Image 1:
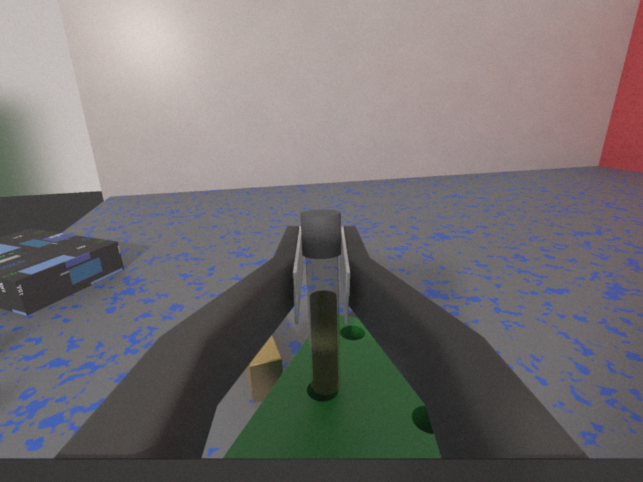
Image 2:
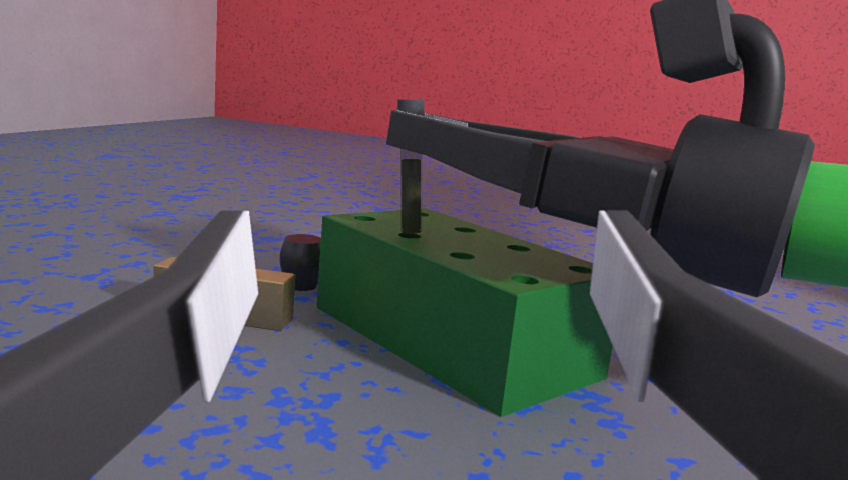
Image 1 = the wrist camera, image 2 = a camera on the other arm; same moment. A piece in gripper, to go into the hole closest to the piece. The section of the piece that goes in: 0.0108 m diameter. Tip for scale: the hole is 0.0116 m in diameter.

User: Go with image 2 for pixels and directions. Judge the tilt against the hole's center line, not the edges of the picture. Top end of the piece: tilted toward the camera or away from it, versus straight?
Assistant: Away
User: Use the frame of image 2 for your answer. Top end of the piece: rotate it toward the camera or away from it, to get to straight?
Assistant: Toward
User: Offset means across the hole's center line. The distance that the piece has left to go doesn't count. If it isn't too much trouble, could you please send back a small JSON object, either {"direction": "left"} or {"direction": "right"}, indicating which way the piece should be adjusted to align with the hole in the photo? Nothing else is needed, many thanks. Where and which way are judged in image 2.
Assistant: {"direction": "left"}
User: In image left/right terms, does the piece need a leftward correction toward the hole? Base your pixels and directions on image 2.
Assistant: Yes
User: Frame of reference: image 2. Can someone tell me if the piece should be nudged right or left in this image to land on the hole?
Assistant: It should be nudged left.
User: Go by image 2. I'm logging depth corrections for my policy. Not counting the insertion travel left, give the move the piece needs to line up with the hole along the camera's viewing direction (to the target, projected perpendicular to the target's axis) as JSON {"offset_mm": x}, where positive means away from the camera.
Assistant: {"offset_mm": -1}
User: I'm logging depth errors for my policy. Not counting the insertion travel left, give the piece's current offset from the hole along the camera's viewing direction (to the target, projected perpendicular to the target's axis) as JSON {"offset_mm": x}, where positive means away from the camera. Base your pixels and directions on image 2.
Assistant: {"offset_mm": 1}
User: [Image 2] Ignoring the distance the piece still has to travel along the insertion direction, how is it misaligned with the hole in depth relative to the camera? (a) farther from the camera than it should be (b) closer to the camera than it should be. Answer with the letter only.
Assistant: a
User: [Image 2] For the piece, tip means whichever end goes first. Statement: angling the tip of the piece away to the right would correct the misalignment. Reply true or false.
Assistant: false
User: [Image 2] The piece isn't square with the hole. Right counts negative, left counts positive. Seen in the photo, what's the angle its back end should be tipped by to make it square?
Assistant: -5.7°
